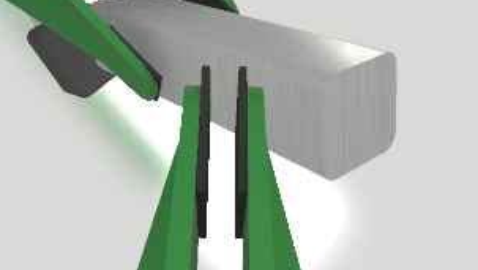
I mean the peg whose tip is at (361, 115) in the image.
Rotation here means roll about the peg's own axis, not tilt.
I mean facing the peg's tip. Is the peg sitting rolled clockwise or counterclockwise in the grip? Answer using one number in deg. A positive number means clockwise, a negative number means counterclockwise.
22

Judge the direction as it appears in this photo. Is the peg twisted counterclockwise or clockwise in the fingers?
clockwise
